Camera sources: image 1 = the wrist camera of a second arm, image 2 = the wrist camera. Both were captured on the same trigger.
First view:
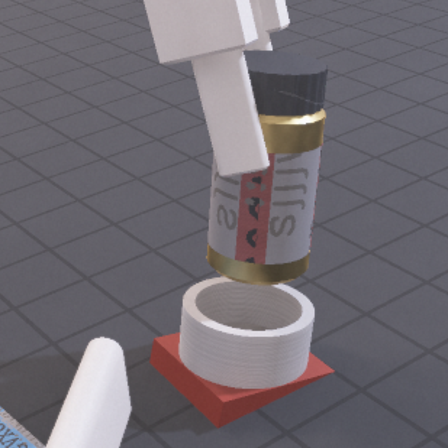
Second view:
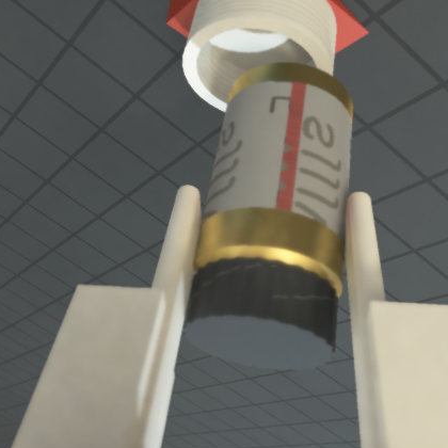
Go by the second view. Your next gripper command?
Move the gripped jar 10.3 mm left and 1.7 mm away from the camera. Then slide it straight in.
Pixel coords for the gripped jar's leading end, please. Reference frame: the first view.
[257, 266]
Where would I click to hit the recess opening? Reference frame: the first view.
[249, 304]
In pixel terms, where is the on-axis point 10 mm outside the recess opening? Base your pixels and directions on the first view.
[252, 276]
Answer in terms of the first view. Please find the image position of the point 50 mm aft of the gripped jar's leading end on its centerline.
[270, 115]
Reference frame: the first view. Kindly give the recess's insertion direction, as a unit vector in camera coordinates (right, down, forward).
[-0.11, 0.89, 0.43]
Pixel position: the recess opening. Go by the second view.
[256, 74]
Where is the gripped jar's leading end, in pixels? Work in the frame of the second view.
[290, 100]
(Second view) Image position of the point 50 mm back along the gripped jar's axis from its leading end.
[267, 272]
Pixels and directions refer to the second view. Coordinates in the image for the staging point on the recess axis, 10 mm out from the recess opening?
[251, 101]
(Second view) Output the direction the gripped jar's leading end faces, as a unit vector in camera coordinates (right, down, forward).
[0.16, -0.80, 0.57]
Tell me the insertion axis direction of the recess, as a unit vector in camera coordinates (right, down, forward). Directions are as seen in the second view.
[0.16, -0.82, 0.55]
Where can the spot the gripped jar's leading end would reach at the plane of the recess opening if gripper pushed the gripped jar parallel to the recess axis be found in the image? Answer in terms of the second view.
[294, 75]
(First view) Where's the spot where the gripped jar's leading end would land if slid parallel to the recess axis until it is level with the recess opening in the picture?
[254, 291]
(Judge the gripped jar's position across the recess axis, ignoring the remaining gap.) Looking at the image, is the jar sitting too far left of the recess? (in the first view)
No
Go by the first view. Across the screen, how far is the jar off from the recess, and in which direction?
1.2 mm to the right
